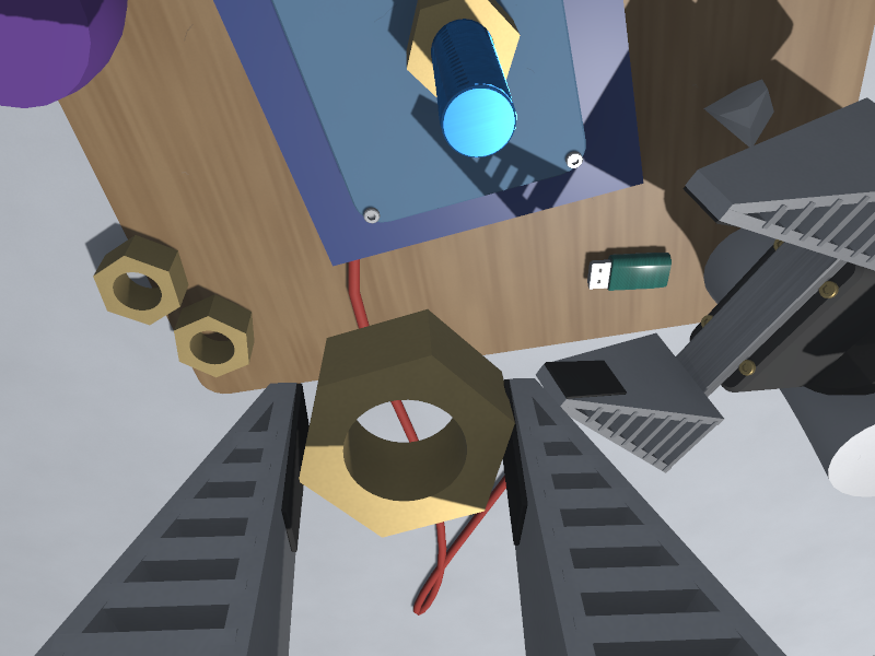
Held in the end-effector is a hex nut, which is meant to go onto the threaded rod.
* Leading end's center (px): (404, 397)
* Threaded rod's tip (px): (479, 123)
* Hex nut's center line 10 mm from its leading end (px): (404, 428)
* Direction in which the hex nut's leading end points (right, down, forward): [-0.05, -0.45, 0.89]
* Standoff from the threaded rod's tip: 78.9 mm
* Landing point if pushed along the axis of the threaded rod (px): (401, 193)
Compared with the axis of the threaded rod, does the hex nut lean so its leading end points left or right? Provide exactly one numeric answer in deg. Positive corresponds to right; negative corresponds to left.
-1
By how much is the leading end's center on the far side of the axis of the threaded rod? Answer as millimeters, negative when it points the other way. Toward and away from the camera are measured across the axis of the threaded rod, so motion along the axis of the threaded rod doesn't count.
+17.1
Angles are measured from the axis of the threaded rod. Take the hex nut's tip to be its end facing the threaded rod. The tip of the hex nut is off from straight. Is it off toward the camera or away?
away
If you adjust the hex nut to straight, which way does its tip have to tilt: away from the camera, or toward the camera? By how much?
Toward the camera, 12 degrees
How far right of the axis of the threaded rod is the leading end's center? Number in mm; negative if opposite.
-22.2
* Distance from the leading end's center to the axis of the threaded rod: 28.0 mm
